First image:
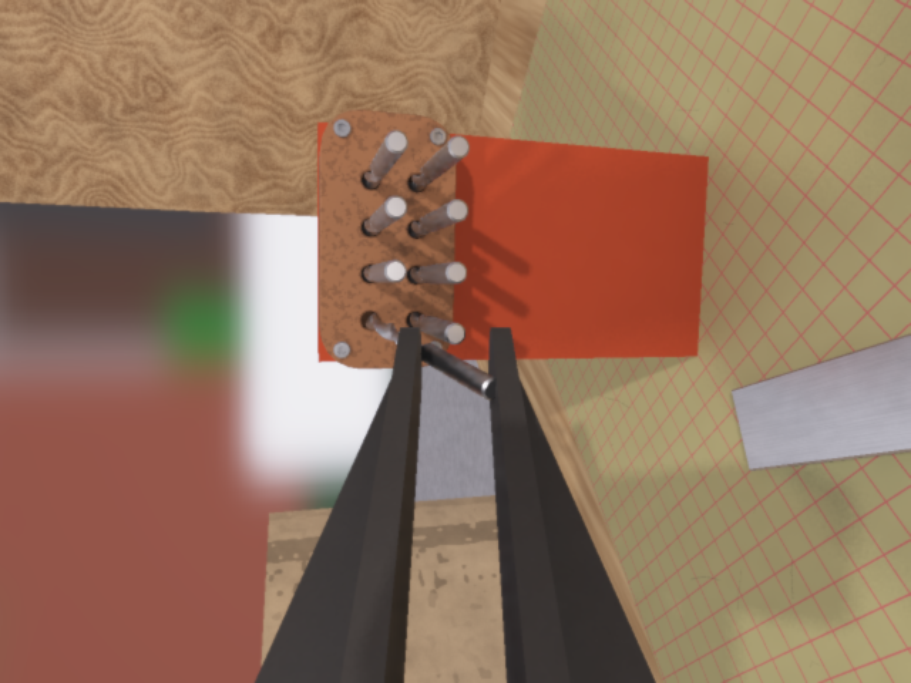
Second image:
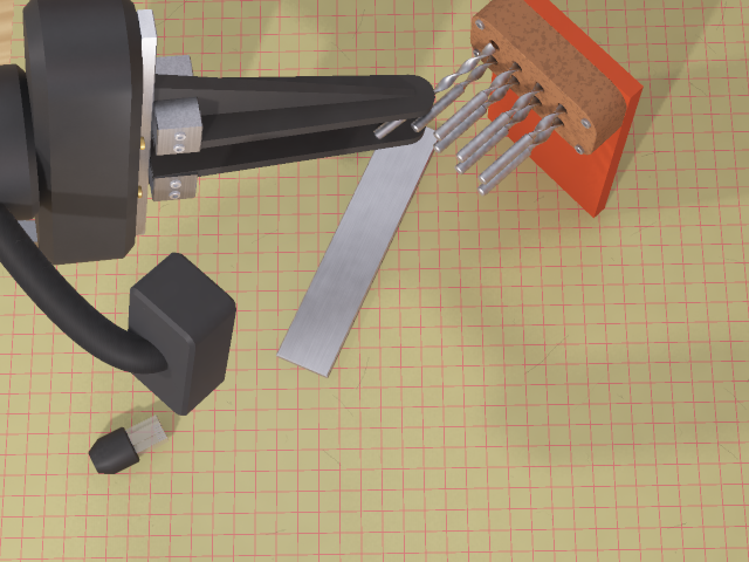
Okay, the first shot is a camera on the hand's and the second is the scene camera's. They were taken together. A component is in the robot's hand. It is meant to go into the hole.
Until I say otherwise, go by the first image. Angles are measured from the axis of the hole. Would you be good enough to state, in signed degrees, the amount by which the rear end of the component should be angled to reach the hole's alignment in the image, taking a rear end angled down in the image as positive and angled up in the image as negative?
-10°

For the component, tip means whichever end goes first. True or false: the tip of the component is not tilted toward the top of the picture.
False

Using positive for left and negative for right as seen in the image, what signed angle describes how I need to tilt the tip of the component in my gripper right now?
-16°
